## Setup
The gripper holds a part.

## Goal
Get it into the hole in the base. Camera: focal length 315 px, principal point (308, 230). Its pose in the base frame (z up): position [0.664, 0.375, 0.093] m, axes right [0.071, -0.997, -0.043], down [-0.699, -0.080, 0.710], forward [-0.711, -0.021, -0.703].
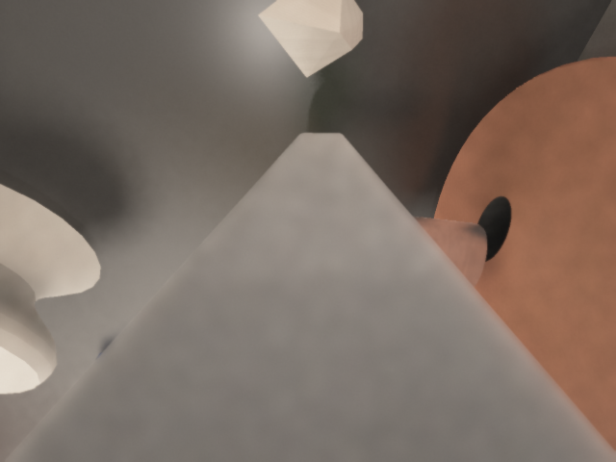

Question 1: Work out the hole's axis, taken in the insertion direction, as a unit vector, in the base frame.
[0.06, -1.00, 0.00]
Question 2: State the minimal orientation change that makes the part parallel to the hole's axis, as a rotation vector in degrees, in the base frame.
[1, 0, 5]
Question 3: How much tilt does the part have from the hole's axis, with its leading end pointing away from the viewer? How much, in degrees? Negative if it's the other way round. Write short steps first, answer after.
If it were straight, the part would be seen about 64° from end-on
It's seen about 61° from end-on
Its tail end leans 64 - 61 = 3° toward the viewer, so its leading end points away from the viewer
So: 3
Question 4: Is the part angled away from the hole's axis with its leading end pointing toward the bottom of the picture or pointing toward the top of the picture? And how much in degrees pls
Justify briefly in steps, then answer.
Leading end at (470, 260)
10 mm back along its center line: (430, 256)
If it were straight, that would be at (429, 258)
The difference has a component of 3.0 px toward the top of the picture
At about 4.14 px/mm, that's 3.0 / 4.14 = 0.7 mm
Its tail end leans asin(0.7 / 10) = 4° that way, so its leading end points toward the bottom of the picture
So: 4° down
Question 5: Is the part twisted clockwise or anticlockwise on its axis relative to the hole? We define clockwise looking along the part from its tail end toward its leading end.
Anticlockwise
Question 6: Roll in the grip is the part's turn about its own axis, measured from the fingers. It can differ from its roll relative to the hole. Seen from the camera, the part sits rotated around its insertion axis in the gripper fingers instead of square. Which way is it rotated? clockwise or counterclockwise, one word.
counterclockwise
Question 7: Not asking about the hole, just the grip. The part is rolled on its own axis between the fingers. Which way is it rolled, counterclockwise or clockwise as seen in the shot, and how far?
Counterclockwise, 25°
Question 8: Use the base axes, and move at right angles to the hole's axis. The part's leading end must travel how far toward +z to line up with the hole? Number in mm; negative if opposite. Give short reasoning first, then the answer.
Move toward the bottom of the picture ≈ -7.4 mm, along [-0.68, -0.04, 0.73]
Move away from the viewer ≈ -1.2 mm, along [-0.73, -0.04, -0.68]
z: -7.4 × 0.73 + -1.2 × -0.68 = -4.6 mm
So: -4.6
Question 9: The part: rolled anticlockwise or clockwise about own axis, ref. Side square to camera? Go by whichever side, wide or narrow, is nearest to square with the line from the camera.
Clockwise
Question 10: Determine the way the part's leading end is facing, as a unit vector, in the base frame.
[-0.03, -1.00, 0.02]
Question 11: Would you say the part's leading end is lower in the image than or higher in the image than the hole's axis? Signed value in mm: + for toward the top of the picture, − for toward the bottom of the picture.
-7.4
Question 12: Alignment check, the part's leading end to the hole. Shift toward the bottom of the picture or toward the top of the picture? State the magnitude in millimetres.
7.4 mm up
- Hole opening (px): (490, 230)
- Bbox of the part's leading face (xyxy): [456, 225, 487, 293]
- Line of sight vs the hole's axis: 61°
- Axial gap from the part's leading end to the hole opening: 3.9 mm
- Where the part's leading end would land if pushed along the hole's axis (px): (487, 261)
